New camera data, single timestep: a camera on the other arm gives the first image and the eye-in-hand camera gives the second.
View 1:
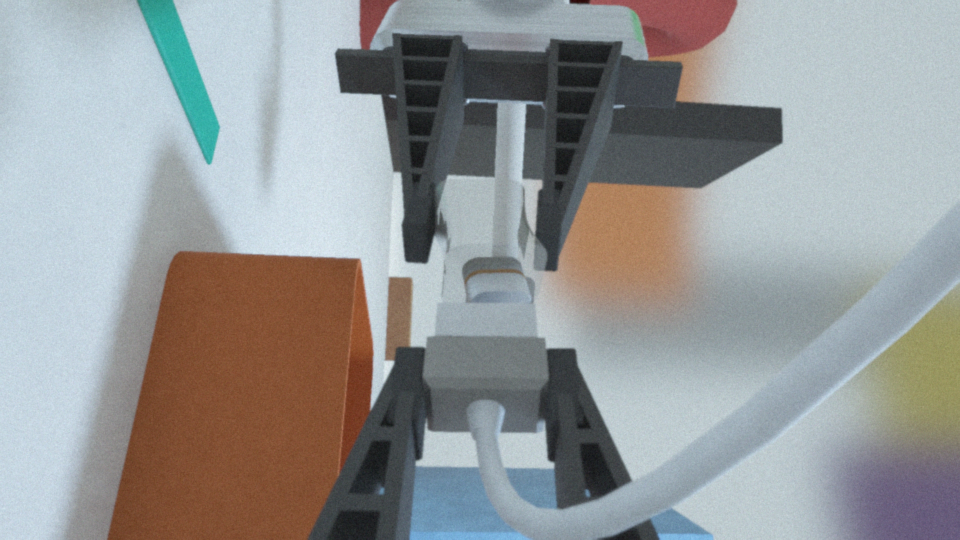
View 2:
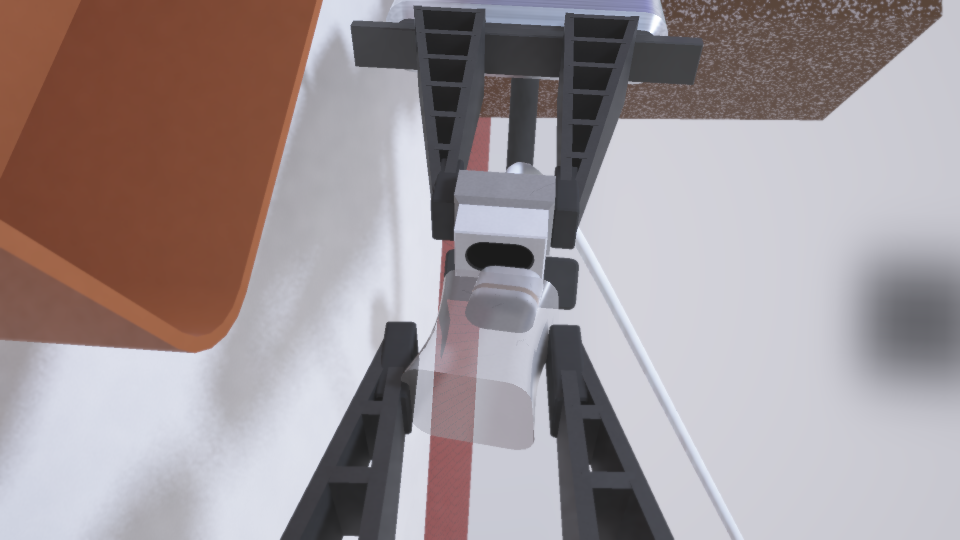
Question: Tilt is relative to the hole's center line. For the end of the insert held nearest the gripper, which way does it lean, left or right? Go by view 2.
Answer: left

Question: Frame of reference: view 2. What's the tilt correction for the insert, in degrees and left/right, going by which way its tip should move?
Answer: 9° left

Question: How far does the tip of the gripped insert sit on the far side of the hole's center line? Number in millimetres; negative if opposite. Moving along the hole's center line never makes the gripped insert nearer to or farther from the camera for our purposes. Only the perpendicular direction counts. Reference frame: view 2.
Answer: -0.3

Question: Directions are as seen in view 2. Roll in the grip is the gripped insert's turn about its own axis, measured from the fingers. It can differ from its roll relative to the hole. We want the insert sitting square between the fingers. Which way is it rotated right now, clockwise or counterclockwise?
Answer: Right now it's rotated counterclockwise, by 6°.

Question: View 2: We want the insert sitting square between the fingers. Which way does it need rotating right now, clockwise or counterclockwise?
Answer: It needs rotating clockwise, by 6°.

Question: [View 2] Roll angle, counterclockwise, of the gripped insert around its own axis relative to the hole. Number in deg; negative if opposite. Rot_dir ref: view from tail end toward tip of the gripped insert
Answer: 6

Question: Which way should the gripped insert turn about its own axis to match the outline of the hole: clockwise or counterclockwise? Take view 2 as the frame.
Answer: Clockwise

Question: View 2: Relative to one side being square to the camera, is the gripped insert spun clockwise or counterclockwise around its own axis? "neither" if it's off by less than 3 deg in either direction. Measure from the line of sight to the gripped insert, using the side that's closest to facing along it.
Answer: Counterclockwise

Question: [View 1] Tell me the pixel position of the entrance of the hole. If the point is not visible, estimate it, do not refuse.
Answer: (486, 324)

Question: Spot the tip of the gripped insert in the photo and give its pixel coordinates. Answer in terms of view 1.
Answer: (500, 303)

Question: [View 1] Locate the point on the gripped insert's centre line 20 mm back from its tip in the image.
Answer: (487, 252)

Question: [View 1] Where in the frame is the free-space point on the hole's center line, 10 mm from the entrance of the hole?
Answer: (486, 296)

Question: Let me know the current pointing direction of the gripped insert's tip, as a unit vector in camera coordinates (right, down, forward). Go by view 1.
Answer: [0.15, 0.65, -0.75]

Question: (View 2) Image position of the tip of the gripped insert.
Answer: (511, 279)

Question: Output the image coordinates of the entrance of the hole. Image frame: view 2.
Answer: (499, 258)

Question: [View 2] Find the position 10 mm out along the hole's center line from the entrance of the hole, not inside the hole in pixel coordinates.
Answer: (496, 285)

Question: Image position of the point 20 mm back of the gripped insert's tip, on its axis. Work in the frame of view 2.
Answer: (491, 340)

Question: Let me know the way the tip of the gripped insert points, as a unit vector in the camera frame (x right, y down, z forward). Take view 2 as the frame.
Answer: [0.25, -0.66, 0.71]

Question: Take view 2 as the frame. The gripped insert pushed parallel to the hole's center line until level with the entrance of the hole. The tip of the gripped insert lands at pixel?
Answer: (513, 258)

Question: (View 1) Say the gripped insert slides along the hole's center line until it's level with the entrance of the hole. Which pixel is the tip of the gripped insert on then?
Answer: (500, 325)

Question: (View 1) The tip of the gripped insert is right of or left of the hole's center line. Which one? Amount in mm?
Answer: 3.5 mm right

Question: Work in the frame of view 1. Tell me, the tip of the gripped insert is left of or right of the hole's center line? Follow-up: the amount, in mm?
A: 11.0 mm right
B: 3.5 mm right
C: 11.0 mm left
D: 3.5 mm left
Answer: B
